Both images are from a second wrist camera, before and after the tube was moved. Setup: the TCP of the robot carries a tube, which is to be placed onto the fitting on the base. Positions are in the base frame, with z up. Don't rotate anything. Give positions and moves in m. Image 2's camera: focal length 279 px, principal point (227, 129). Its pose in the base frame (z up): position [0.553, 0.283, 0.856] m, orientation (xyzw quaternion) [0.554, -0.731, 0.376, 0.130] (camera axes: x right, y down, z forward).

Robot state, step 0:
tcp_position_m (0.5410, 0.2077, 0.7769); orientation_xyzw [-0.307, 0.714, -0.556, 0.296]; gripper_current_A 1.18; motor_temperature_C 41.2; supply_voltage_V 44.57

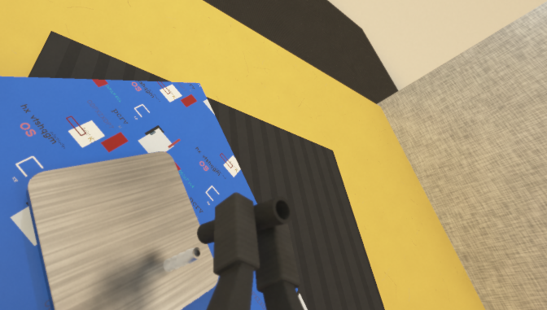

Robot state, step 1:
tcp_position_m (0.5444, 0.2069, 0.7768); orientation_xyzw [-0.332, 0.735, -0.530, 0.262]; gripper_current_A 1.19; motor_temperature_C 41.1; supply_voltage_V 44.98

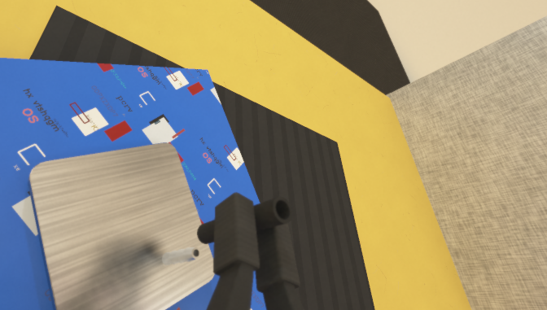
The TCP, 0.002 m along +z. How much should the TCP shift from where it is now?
(0.0000, 0.0000, 0.0020)
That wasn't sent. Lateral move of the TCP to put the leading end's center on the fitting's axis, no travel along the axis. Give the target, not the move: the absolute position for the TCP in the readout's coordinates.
(0.5385, 0.2137, 0.7768)
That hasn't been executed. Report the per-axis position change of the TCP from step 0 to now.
(0.0034, -0.0008, -0.0001)
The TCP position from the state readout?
(0.5444, 0.2069, 0.7768)
